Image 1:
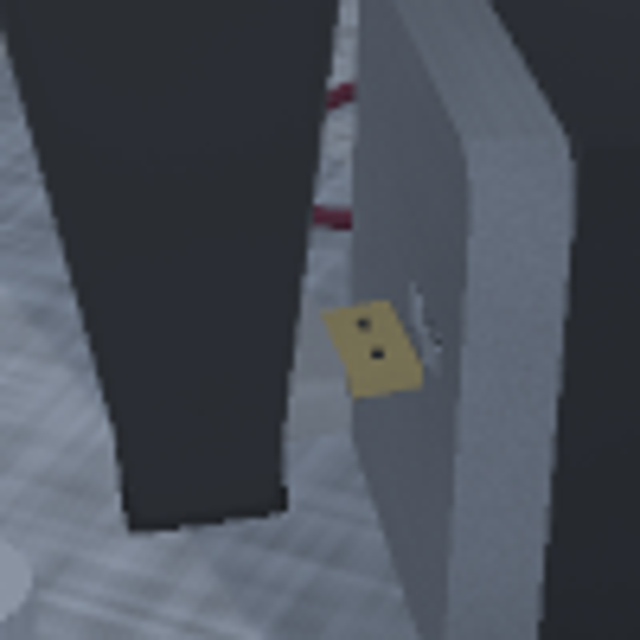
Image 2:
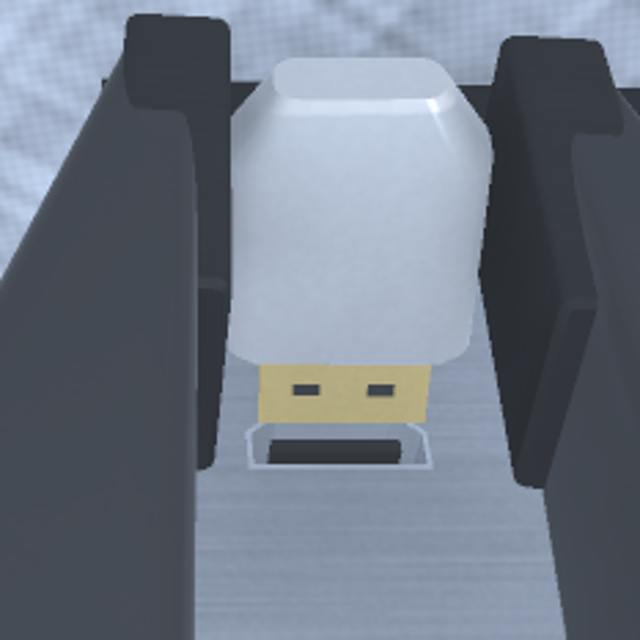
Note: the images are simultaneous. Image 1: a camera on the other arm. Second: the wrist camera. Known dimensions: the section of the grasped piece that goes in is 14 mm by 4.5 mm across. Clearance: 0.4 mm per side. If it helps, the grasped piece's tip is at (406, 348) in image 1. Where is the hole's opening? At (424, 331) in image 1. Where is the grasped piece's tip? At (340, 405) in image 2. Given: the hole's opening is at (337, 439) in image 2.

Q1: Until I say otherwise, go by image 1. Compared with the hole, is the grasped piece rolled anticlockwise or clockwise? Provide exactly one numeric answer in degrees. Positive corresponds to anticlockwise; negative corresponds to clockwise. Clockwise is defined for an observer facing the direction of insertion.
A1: -4

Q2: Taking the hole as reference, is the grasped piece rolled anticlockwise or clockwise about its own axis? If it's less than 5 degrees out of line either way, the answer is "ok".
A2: ok

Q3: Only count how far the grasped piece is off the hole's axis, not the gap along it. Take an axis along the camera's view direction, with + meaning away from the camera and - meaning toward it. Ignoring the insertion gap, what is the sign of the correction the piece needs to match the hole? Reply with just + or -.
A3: -

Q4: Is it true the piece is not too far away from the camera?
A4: No

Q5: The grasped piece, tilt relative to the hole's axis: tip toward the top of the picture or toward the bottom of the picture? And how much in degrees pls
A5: 6 degrees up

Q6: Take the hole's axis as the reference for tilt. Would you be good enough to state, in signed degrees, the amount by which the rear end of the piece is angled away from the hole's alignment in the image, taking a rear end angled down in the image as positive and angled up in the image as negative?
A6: +6°

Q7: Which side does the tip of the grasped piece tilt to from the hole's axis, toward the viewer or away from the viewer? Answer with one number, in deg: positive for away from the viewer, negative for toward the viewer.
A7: 1

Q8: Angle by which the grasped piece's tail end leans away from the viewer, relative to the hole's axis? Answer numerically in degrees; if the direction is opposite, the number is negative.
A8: -1
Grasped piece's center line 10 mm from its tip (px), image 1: (322, 363)
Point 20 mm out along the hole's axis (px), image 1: (251, 344)
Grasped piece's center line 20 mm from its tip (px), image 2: (350, 229)
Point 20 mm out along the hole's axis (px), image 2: (369, 280)
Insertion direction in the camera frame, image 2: [-0.07, 0.72, 0.69]
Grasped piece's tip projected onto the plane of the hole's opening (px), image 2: (337, 420)
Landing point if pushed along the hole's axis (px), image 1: (423, 346)
